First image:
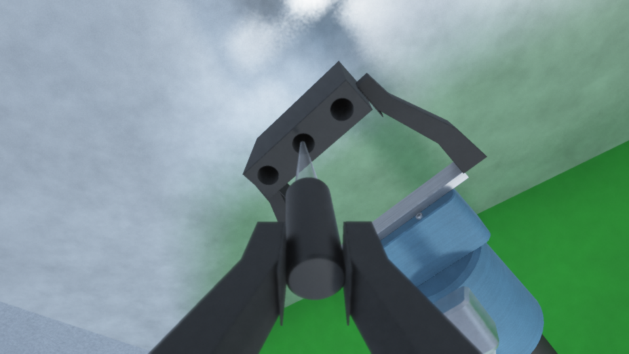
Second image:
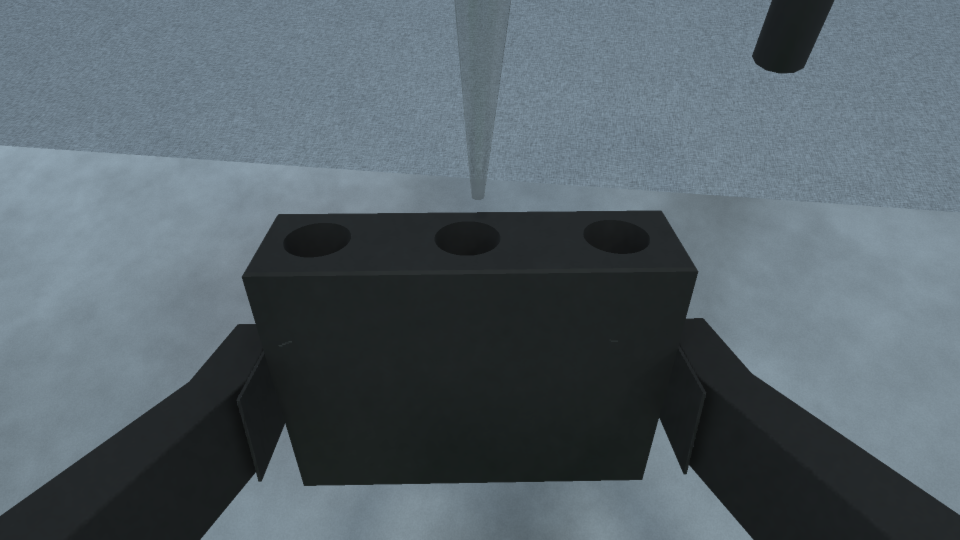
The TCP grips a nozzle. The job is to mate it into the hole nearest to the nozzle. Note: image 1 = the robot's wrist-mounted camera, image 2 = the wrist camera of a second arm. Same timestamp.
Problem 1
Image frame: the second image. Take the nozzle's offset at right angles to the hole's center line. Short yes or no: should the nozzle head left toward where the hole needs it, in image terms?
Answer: Yes
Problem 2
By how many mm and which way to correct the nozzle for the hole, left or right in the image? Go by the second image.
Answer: 2 mm left
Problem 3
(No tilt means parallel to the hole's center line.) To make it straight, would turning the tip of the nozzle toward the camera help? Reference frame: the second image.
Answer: Yes
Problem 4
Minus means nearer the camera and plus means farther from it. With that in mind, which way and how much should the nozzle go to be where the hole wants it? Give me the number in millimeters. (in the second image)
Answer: -2 mm
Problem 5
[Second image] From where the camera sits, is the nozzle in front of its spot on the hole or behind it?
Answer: behind
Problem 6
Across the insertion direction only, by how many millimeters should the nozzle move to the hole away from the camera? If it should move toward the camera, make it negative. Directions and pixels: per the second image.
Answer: -2 mm
